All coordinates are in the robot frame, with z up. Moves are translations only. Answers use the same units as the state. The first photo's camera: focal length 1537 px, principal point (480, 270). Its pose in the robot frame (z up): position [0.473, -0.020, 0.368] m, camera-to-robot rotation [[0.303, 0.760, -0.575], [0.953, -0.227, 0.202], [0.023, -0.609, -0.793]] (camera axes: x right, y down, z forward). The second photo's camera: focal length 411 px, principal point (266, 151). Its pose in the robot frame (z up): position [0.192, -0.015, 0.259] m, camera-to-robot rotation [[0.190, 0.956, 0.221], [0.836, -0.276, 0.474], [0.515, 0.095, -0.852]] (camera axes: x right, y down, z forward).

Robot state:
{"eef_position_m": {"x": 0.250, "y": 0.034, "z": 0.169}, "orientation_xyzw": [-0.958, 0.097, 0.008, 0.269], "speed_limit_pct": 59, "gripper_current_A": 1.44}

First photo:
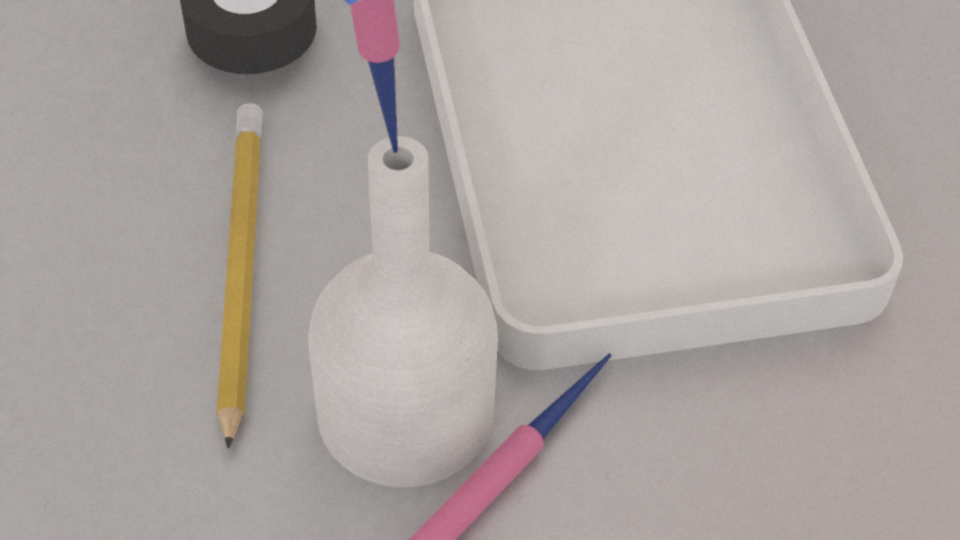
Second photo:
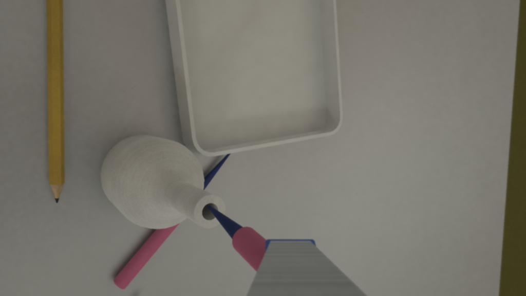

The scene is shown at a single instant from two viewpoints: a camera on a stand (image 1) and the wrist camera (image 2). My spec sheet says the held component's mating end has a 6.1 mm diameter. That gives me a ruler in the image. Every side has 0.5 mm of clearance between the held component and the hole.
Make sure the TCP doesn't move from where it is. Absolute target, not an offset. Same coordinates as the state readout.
{"x": 0.250, "y": 0.034, "z": 0.169}
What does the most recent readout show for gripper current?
1.44 A
